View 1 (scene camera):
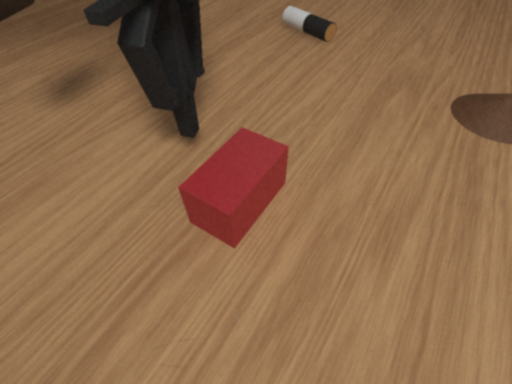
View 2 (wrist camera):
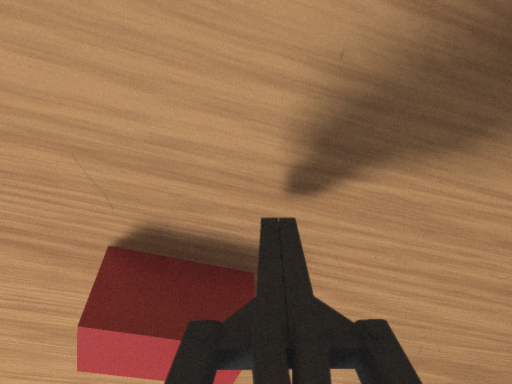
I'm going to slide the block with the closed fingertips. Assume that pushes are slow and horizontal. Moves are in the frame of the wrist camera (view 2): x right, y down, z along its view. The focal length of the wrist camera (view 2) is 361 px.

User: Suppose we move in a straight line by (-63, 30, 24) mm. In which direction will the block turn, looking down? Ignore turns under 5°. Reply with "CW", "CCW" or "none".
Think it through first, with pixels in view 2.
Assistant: The push goes from (277, 229) to (114, 297).
In view 2, it goes mostly left.
The center of mass is at (170, 319). Projected to the push's height, it's at (171, 315).
The push's line passes above the center of mass.
Pushing left, above the center of mass, turns it counterclockwise.
Answer: CCW
